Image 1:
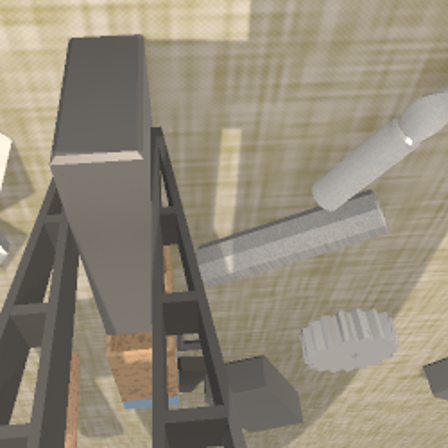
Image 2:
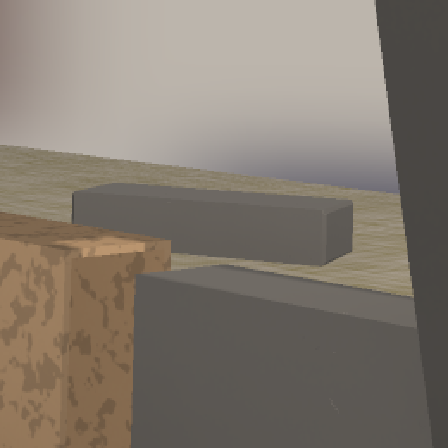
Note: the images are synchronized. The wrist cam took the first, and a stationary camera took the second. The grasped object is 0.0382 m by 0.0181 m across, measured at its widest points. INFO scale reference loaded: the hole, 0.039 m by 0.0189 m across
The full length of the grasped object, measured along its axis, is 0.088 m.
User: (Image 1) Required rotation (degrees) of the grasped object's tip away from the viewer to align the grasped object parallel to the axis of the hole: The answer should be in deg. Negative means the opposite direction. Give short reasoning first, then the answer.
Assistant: If it were straight, the grasped object would be seen about 27° from end-on
It's seen about 26° from end-on
Its back end leans 27 - 26 = 1° toward the viewer, so its tip points away from the viewer
=> -1
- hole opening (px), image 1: [140, 290]
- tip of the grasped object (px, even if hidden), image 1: [137, 275]
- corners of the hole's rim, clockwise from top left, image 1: [114, 241], [165, 237], [169, 347], [110, 352]
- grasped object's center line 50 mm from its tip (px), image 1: [120, 189]
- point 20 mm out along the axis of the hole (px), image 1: [134, 263]
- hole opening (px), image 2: [115, 388]
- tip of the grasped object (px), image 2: [171, 404]
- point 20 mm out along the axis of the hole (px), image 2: [219, 416]
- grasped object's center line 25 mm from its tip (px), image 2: [313, 443]
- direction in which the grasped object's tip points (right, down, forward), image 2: [-0.64, -0.02, 0.77]
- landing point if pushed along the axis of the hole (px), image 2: [115, 389]
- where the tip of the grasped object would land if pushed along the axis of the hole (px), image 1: [140, 290]
